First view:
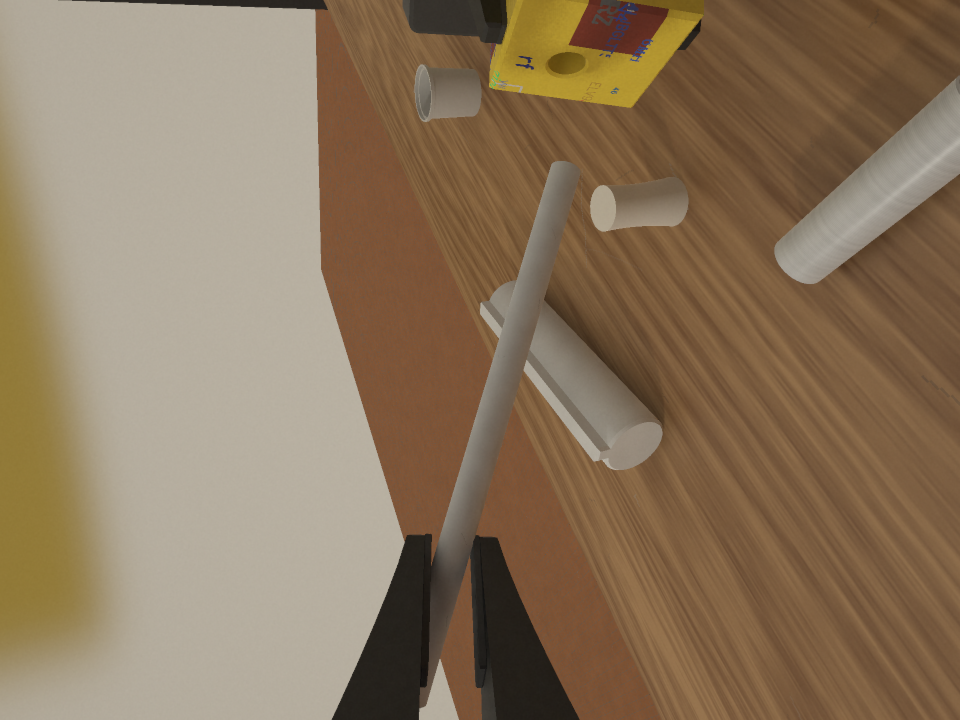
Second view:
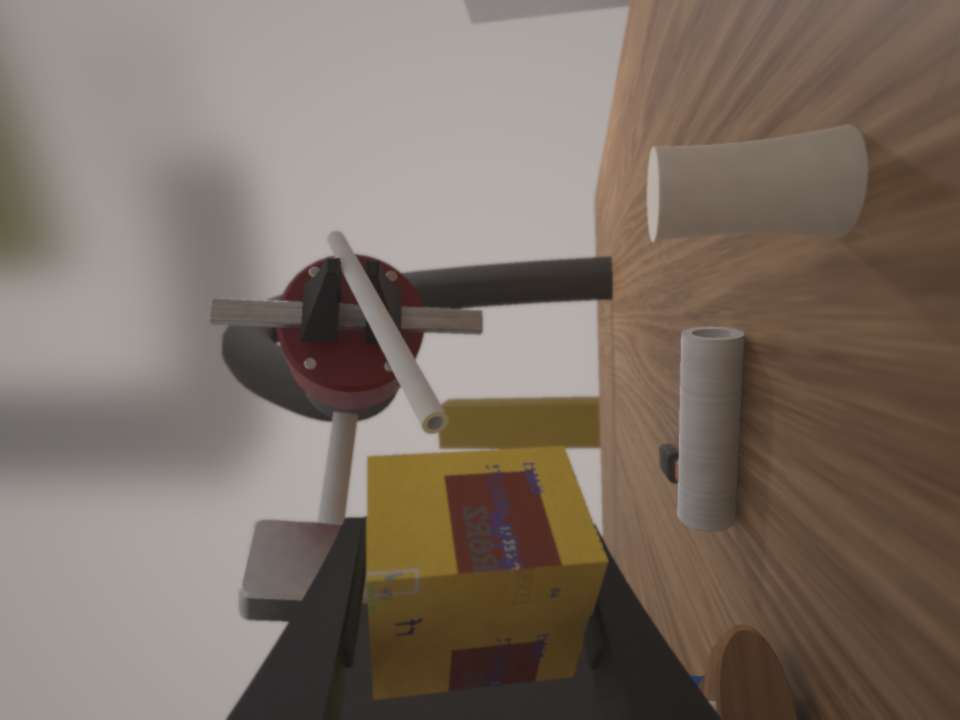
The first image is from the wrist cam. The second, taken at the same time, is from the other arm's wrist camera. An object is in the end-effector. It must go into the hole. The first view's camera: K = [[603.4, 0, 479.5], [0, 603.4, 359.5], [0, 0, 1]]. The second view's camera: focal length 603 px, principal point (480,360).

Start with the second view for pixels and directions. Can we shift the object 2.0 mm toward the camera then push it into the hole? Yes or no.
No. Swing the object's tail end 14.3° right, pivoting on its tip. Then make that move, and slide it straight in.
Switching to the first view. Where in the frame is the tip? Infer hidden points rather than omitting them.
(565,169)
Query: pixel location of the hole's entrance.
(566,65)
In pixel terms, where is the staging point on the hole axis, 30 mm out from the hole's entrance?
(563,185)
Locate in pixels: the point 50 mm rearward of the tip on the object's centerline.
(505,375)
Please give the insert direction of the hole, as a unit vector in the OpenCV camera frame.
[0.04, -0.99, 0.13]
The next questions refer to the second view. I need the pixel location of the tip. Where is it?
(435,423)
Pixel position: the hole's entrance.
(447,499)
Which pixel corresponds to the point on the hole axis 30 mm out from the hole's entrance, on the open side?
(435,409)
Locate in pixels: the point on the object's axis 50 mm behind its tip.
(381,323)
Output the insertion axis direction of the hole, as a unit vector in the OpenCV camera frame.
[0.15, 0.57, -0.81]
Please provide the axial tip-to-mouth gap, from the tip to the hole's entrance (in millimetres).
27.0 mm
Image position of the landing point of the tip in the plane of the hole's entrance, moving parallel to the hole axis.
(446,505)
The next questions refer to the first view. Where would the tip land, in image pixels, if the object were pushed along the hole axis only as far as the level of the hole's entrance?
(568,60)
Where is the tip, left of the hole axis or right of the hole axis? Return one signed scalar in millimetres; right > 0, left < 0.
0.4
